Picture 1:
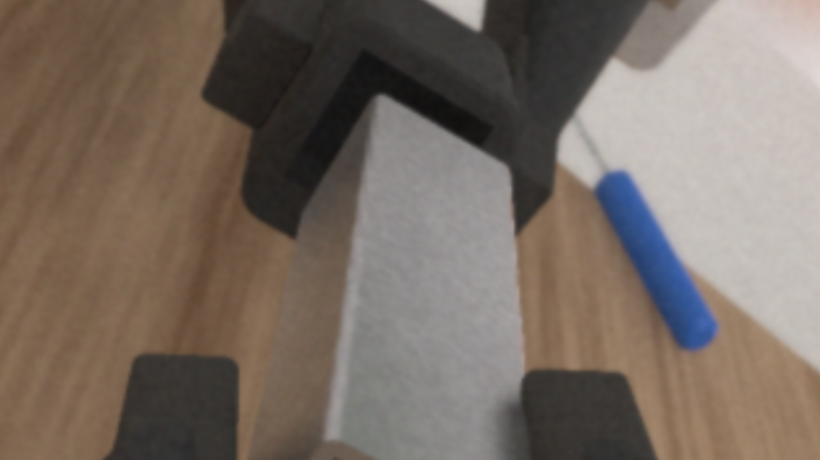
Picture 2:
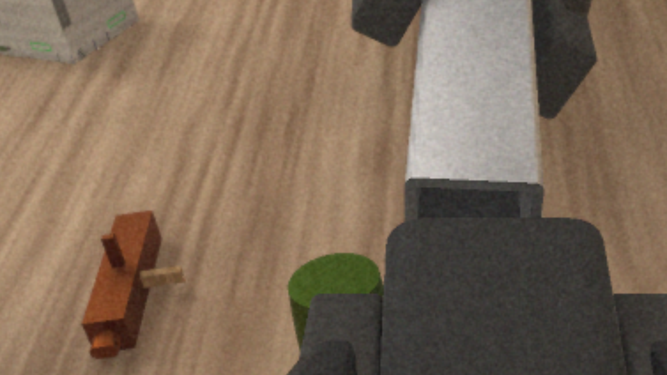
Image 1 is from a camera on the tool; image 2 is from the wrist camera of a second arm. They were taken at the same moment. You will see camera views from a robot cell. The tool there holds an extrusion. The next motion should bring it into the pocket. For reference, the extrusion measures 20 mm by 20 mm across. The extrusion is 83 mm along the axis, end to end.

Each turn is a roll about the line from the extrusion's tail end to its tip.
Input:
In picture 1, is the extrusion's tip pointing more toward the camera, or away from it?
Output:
Away
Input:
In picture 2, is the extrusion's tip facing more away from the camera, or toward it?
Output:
Toward
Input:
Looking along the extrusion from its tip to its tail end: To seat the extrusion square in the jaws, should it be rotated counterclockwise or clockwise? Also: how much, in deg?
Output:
Clockwise, 27°
